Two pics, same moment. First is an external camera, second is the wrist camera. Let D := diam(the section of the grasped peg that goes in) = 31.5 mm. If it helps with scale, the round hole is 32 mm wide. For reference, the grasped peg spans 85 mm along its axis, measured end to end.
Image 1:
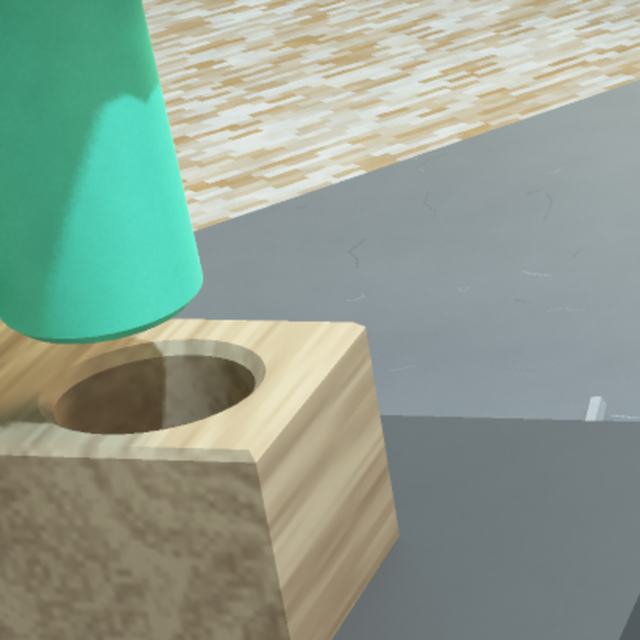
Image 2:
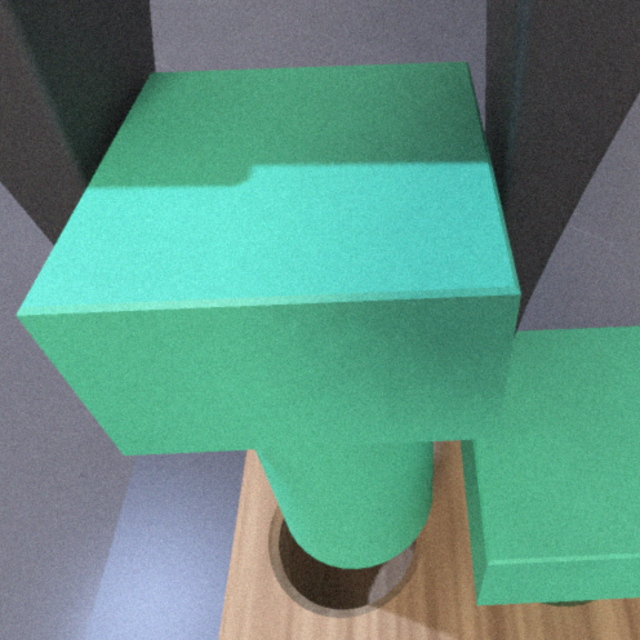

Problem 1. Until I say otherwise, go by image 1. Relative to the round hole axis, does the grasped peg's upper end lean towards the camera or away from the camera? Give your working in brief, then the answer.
Leading end at (104, 304)
30 mm back along its center line: (59, 123)
If it were straight, that would be at (63, 120)
The difference has a component of 2.5 px towards the camera
At about 1.98 px/mm, that's 2.5 / 1.98 = 1.3 mm
Its upper end leans asin(1.3 / 30) = 2° that way, so its leading end points away from the camera
Answer: Towards
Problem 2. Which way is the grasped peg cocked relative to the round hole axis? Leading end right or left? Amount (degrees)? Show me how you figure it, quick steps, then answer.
Leading end at (104, 304)
30 mm back along its center line: (59, 123)
If it were straight, that would be at (63, 120)
The difference has a component of 4.5 px left
At about 6.89 px/mm, that's 4.5 / 6.89 = 0.7 mm
Its upper end leans asin(0.7 / 30) = 1° that way, so its leading end points right
Answer: Right, 1°
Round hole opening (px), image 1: (152, 384)
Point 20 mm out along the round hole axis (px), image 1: (127, 268)
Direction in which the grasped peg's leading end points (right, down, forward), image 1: [0.06, 0.84, 0.54]
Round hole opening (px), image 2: (347, 530)
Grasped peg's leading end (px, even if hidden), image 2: (359, 494)
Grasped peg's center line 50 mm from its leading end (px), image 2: (331, 351)
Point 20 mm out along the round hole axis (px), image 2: (337, 497)
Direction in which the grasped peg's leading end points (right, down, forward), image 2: [0.02, 0.69, 0.73]
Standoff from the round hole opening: 14.9 mm
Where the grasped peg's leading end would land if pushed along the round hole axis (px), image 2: (364, 519)
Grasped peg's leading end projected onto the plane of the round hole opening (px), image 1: (123, 390)
